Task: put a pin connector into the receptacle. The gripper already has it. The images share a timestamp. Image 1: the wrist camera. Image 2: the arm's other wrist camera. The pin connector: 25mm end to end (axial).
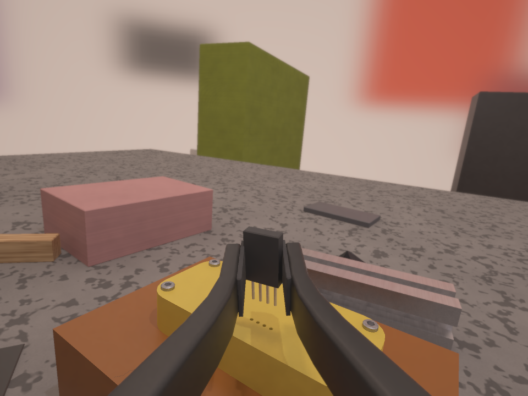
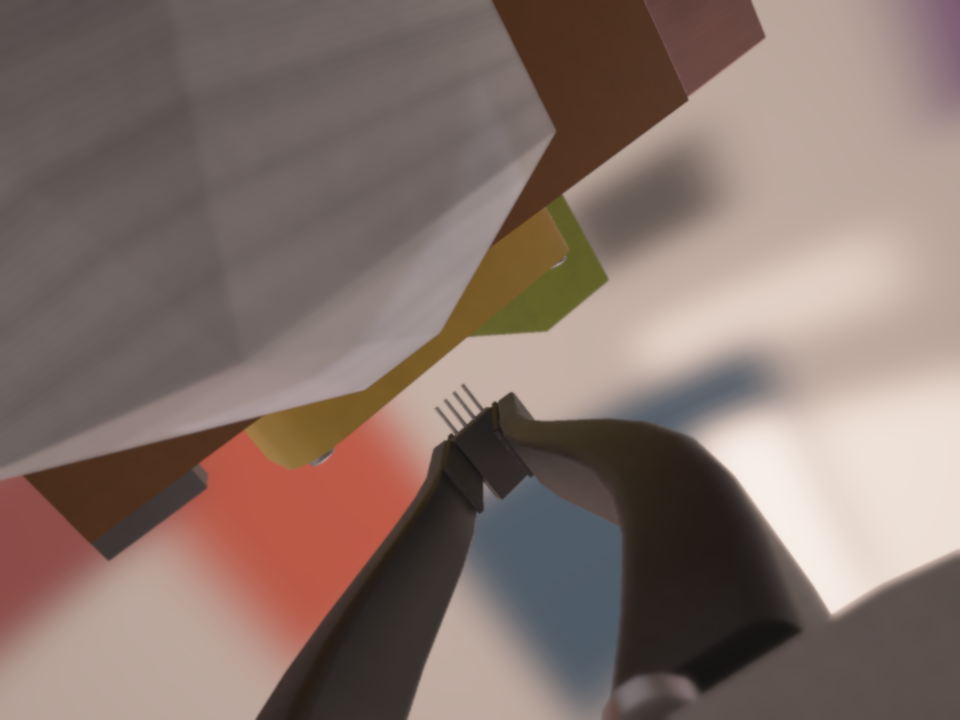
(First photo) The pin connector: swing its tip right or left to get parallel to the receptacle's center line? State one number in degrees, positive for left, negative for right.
5
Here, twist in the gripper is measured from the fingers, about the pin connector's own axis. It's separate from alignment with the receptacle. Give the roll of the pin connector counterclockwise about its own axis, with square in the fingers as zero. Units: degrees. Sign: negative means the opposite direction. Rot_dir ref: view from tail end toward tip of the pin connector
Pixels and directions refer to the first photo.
-26
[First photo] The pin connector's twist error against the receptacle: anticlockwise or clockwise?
The twist error is anticlockwise.
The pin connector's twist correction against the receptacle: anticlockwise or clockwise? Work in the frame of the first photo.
The twist correction is clockwise.
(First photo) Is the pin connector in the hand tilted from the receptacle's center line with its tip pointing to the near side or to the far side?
far side
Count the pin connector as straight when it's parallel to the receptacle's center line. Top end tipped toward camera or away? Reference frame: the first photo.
toward
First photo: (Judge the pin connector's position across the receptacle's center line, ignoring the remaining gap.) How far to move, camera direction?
2.1 mm away from the camera.
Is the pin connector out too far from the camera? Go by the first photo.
No
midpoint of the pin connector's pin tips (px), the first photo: (264, 301)
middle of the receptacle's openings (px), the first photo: (261, 323)
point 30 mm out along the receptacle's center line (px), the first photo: (268, 238)
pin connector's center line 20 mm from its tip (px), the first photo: (263, 245)
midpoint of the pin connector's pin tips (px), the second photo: (449, 395)
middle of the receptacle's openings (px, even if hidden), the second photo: (425, 356)
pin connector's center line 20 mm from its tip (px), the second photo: (505, 466)
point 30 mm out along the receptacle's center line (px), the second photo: (498, 463)
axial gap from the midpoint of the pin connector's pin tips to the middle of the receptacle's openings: 9.6 mm
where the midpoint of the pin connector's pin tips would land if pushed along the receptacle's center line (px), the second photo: (424, 359)
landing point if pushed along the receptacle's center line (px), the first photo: (261, 328)
